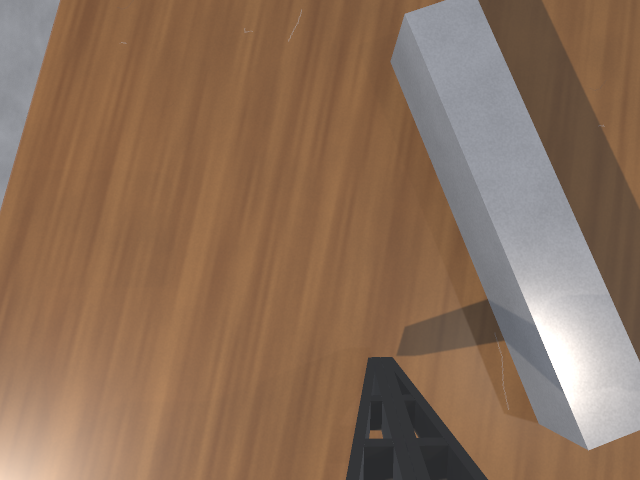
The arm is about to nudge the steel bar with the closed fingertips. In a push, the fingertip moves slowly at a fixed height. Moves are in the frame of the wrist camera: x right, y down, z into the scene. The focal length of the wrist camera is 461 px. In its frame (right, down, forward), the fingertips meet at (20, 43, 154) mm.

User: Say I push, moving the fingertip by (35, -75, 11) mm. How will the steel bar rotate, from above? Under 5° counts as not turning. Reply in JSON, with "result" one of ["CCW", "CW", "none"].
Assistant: {"result": "CW"}

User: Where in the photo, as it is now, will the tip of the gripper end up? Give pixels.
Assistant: (474, 149)

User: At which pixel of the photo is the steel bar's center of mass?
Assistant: (507, 213)

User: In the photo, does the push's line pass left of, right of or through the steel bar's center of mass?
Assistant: Left of it
